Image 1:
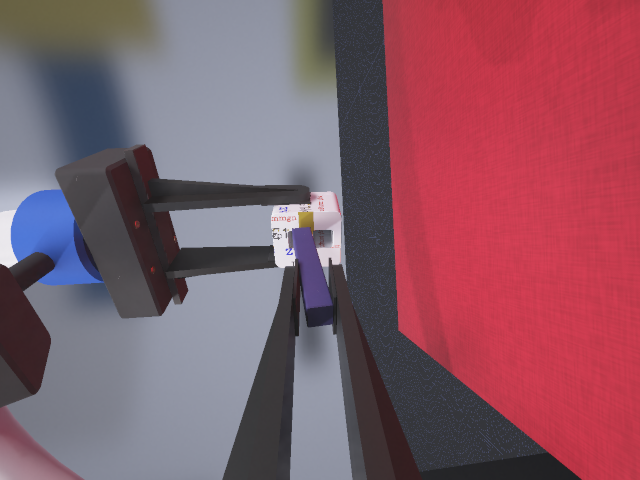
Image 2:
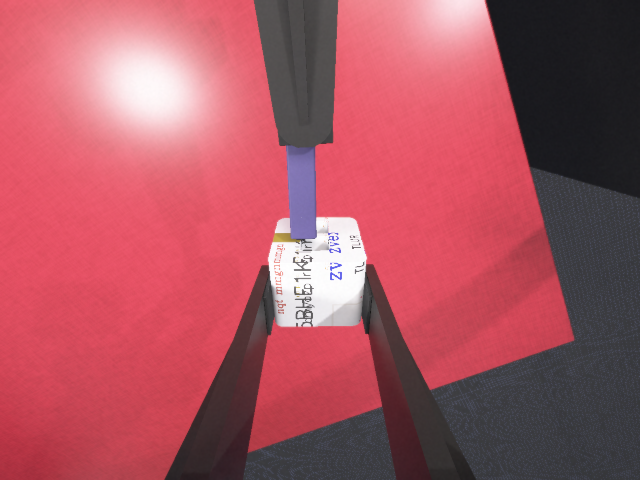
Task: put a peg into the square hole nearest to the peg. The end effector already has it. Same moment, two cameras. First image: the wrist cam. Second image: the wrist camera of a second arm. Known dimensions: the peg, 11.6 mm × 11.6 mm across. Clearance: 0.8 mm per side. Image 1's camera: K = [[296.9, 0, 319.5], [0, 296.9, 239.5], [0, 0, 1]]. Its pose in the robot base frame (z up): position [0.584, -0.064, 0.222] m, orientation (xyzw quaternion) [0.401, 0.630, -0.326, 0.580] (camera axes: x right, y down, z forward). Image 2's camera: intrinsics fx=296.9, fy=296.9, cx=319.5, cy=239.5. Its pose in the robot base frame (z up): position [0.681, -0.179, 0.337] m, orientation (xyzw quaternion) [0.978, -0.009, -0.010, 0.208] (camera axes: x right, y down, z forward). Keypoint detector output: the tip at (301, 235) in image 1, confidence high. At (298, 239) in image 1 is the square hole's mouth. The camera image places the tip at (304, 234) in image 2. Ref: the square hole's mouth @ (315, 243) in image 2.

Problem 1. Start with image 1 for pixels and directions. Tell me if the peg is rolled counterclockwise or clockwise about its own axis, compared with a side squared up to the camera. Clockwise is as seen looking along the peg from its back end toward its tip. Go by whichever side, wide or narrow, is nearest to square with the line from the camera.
clockwise
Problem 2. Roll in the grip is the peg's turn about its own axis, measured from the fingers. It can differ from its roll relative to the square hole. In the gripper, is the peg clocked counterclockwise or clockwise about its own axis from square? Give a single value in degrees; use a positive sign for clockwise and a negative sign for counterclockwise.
0
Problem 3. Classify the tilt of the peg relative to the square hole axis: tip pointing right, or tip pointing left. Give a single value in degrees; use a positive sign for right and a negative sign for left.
-7
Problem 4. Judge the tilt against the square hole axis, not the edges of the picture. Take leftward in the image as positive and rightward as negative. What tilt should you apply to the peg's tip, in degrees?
-7°
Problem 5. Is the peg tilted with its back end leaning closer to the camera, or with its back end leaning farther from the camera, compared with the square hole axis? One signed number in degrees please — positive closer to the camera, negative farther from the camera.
1
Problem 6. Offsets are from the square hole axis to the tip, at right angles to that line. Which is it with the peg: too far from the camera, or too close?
Too close to the camera, 5 mm.
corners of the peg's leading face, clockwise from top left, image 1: (292, 228), (309, 227), (310, 242), (293, 243)
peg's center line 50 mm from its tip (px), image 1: (312, 282)
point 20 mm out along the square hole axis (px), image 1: (297, 256)
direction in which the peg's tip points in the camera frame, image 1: [-0.16, -0.47, 0.87]
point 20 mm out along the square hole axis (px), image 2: (314, 202)
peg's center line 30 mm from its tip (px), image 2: (301, 168)
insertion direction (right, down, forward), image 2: [0.00, 0.87, 0.49]
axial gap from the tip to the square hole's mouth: 3 mm
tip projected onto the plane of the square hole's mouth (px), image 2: (304, 240)
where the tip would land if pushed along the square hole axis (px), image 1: (301, 233)
